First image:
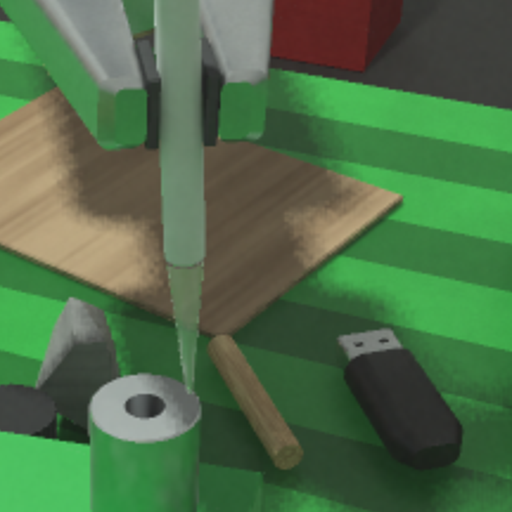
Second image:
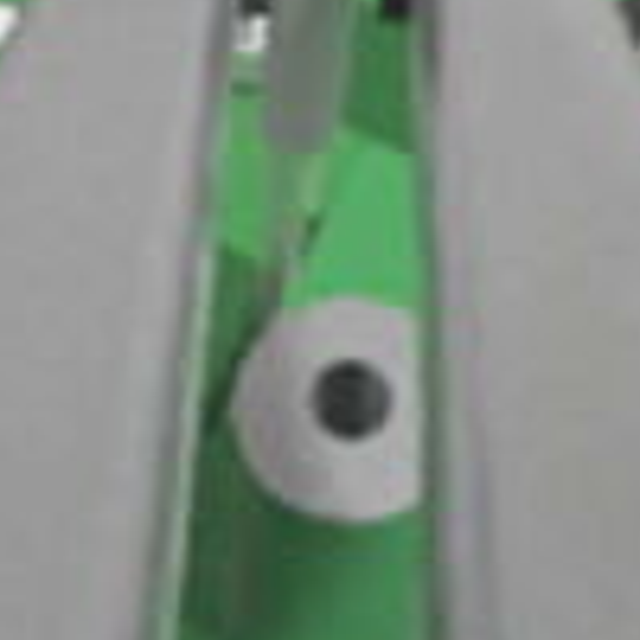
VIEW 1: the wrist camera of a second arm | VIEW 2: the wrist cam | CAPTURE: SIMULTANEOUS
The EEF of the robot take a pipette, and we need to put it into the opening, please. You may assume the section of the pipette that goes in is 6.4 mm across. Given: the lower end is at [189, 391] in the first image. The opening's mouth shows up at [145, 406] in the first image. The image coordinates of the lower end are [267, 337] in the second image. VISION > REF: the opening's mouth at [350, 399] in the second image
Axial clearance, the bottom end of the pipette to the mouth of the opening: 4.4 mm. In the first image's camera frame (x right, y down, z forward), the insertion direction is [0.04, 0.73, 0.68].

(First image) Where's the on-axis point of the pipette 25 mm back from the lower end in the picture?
[185, 275]

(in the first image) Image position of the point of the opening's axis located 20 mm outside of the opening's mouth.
[146, 316]

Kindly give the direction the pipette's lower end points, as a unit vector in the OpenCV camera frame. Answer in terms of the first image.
[0.10, 0.74, 0.67]

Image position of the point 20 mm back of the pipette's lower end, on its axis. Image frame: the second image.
[286, 190]

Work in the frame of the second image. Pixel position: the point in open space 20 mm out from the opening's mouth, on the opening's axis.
[363, 252]

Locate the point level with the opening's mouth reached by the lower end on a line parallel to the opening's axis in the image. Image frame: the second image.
[265, 368]

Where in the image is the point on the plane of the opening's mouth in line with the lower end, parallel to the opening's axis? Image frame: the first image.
[188, 411]

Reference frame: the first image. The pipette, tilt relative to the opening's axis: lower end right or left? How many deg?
3.1 deg right

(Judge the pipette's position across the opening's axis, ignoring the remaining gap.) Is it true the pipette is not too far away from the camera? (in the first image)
Yes

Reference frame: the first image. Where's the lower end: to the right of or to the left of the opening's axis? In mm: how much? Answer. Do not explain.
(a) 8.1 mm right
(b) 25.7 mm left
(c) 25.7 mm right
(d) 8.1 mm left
a

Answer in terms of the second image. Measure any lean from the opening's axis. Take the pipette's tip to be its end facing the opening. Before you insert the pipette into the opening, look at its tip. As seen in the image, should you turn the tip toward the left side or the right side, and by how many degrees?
The right side, 3.0 degrees
